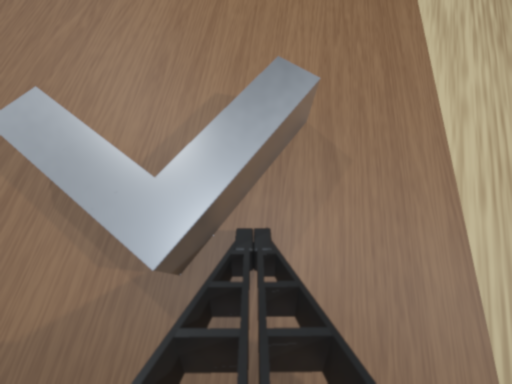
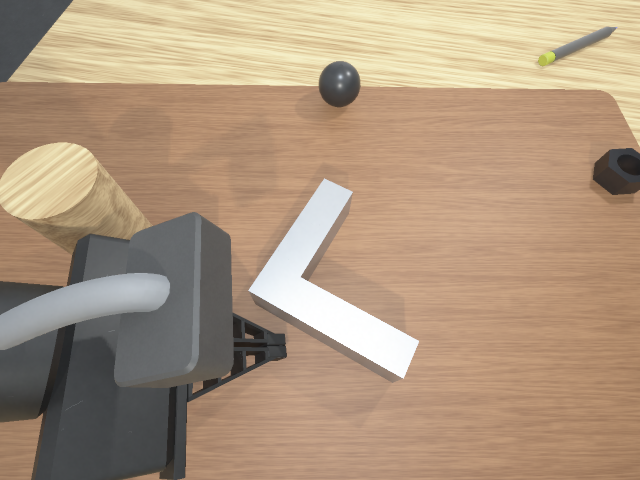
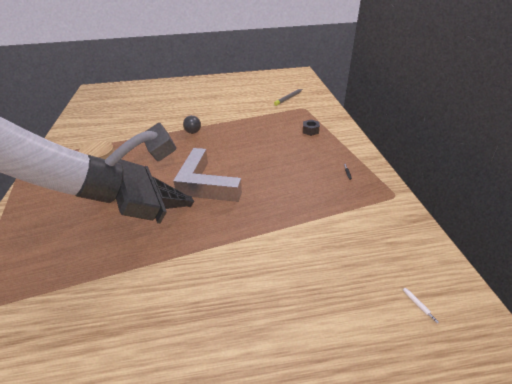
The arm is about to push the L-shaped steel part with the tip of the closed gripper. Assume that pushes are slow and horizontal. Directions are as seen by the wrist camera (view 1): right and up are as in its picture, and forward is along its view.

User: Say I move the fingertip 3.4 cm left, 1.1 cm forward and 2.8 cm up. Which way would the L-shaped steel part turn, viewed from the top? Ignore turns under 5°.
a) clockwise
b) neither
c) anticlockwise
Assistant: b

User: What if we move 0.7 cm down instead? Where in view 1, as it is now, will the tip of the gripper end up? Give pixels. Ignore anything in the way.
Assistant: (253, 251)

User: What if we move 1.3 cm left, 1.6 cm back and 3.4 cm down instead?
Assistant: (222, 322)
